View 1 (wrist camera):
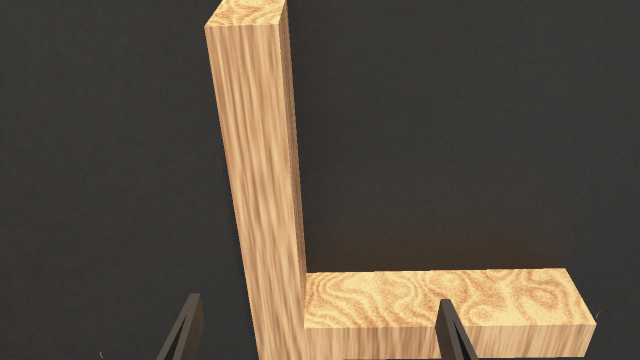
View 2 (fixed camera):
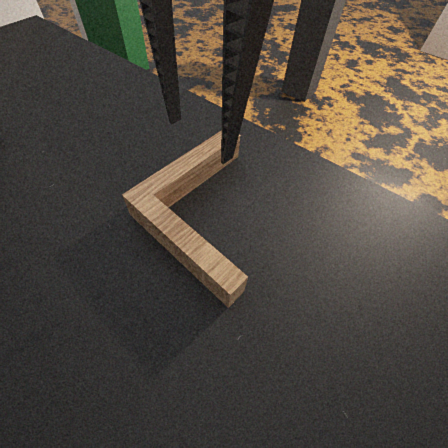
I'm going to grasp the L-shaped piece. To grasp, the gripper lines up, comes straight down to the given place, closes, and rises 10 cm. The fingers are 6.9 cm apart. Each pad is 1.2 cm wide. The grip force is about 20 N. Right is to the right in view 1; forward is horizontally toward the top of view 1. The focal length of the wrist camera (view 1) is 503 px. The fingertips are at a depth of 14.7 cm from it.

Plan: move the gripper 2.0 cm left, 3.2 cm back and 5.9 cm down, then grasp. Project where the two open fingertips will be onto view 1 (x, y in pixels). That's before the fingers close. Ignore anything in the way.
(195, 254) and (356, 258)

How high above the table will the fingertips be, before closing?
1.4 cm

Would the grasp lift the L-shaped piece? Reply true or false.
true
